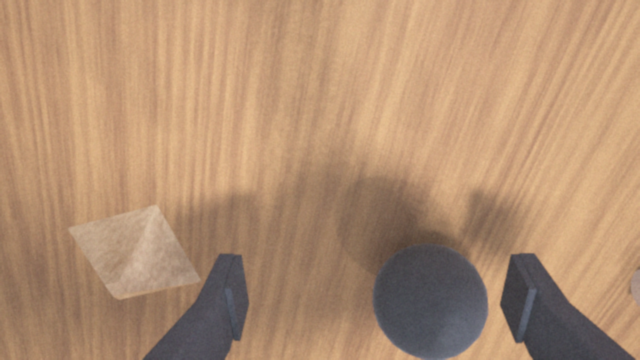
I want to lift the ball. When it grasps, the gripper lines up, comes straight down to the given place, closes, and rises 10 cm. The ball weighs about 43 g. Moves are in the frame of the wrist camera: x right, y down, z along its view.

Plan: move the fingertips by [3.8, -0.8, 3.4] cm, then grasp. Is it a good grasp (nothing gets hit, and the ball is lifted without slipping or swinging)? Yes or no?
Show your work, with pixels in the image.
Open fingertips: [346, 244] and [561, 244]
Their height above the table: 2.3 cm
Way in: clear.
The fingers overlap it by 2.0 cm from their tips.
They only catch its edge, so the first finger pushes it aside.
Answer: No
